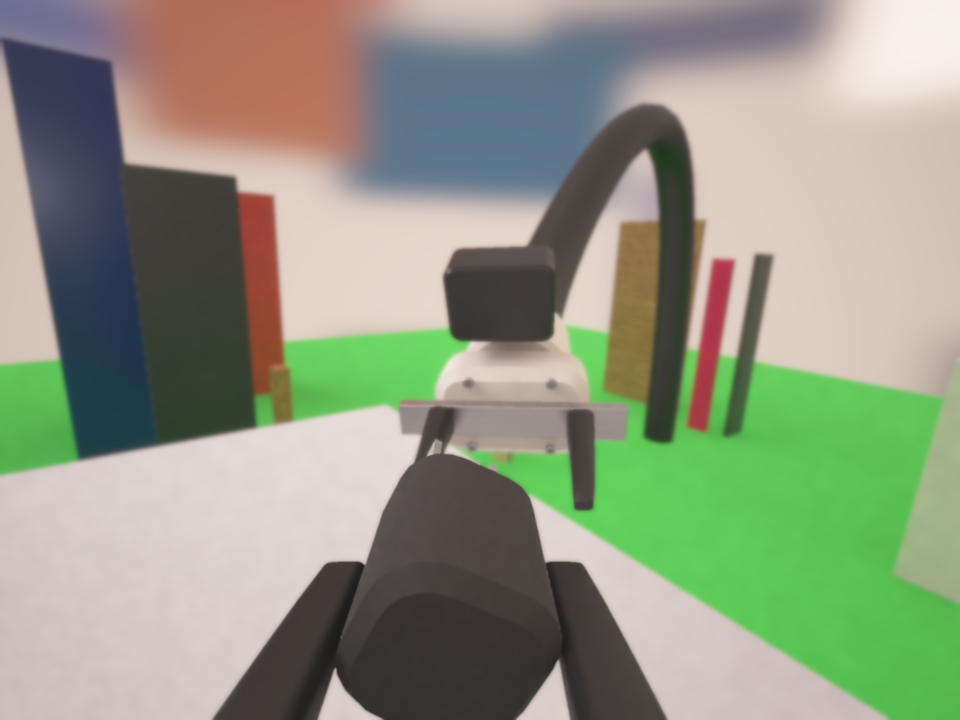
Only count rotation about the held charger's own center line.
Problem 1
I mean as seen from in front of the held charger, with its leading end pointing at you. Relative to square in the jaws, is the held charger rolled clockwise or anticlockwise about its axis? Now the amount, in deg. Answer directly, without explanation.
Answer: anticlockwise, 27 deg

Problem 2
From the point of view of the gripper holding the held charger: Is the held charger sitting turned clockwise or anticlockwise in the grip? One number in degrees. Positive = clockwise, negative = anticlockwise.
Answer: 27

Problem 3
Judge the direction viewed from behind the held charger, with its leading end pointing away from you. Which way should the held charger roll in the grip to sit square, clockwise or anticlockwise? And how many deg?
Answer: anticlockwise, 27 deg
